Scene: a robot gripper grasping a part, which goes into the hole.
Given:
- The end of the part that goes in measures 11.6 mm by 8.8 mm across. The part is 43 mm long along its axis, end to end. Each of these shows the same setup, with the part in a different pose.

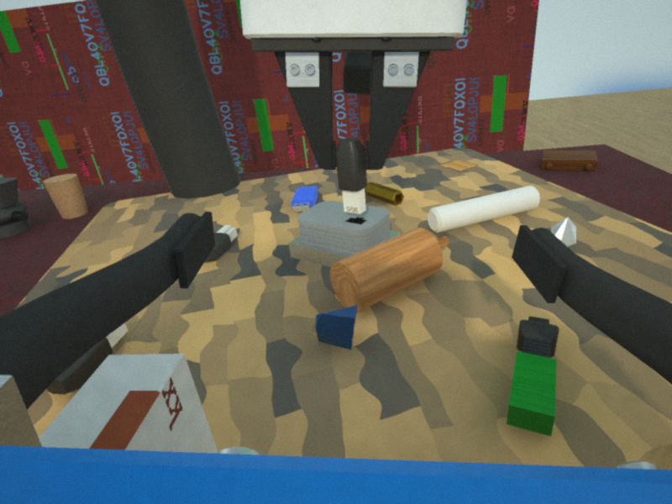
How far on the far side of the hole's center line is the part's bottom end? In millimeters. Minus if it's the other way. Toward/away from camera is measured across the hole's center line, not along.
0
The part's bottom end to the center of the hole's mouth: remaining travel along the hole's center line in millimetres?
6 mm

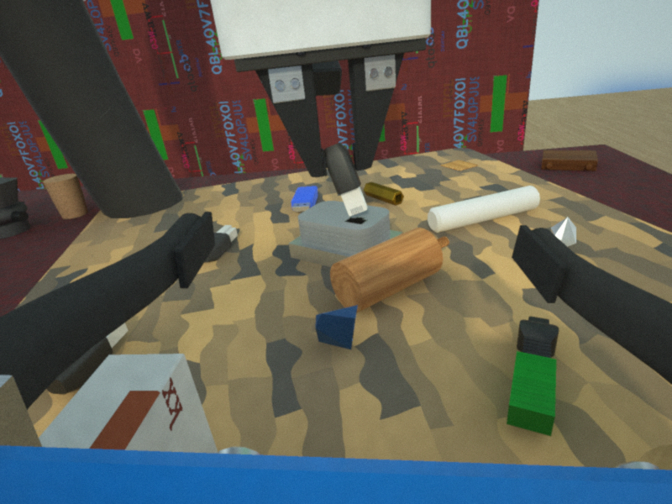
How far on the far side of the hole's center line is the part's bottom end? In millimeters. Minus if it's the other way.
3
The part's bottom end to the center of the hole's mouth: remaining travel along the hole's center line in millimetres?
4 mm

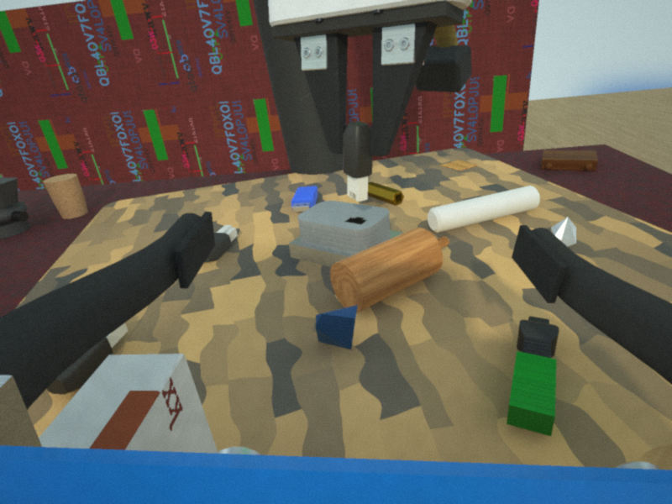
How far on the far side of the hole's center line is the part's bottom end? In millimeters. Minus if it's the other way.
-2
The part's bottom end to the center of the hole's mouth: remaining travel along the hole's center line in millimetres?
16 mm

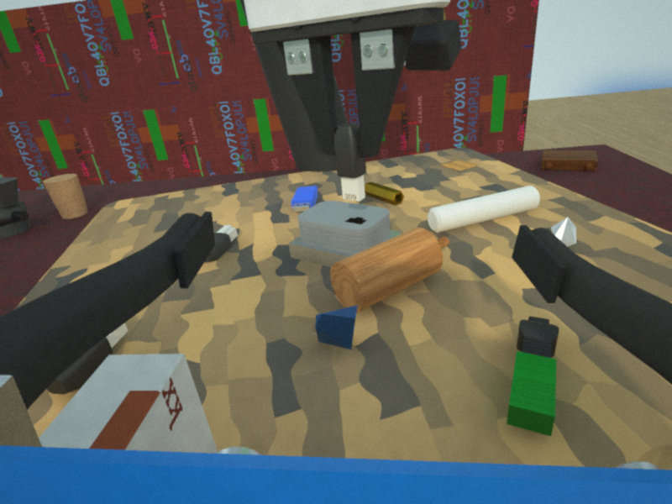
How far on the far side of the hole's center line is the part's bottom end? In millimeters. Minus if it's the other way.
0
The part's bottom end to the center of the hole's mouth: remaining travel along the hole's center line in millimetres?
15 mm
